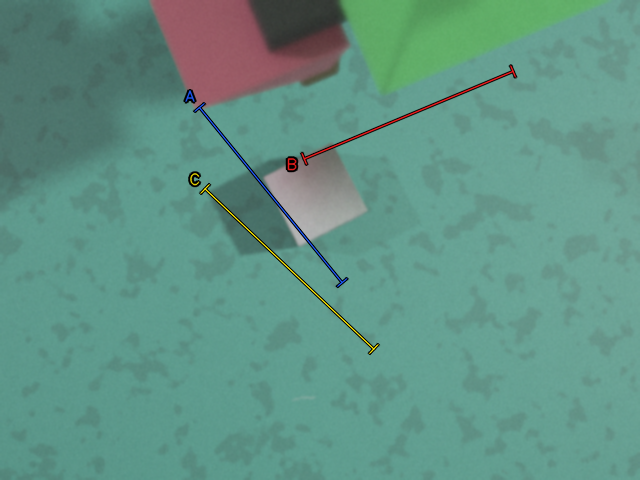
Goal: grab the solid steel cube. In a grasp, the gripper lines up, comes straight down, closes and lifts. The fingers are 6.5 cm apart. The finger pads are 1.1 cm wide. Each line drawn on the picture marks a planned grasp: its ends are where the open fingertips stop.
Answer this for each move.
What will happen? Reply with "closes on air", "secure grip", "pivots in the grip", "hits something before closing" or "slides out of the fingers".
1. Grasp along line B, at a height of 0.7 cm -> hits something before closing
